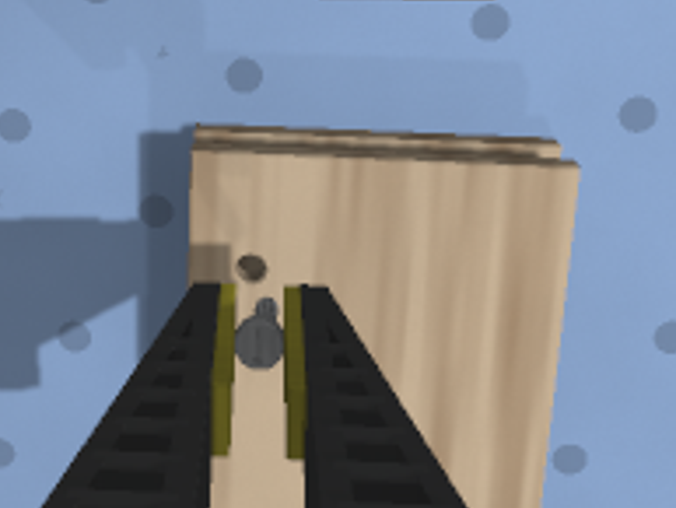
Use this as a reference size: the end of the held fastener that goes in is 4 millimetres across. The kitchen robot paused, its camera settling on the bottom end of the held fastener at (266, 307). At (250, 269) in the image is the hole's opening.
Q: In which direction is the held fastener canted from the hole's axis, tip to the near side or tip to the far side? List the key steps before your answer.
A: If it were straight, the held fastener would be seen about 27° from end-on
It's seen about 16° from end-on
Its back end leans 27 - 16 = 11° to the near side, so its tip points to the far side
Answer: Far side
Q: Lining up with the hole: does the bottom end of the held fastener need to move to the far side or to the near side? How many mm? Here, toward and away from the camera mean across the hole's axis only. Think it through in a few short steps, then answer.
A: Tip at (266, 307), hole at (250, 269)
Gap along the axis ≈ 10.3 mm
Pushed straight in, it lands at (266, 280)
Its miss has a component of 10.9 px to the far side
Scale that way ≈ 5.21 px/mm
Offset = 10.9 / 5.21 = 2.1 mm
Answer: Near side, 2.1 mm
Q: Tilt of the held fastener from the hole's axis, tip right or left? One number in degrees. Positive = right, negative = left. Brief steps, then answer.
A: Tip at (266, 307)
20 mm back along its center line: (259, 345)
If it were straight, that would be at (267, 369)
The difference has a component of 8.4 px left
At about 6.74 px/mm, that's 8.4 / 6.74 = 1.2 mm
Its back end leans asin(1.2 / 20) = 3° that way, so its tip points right
Answer: 3
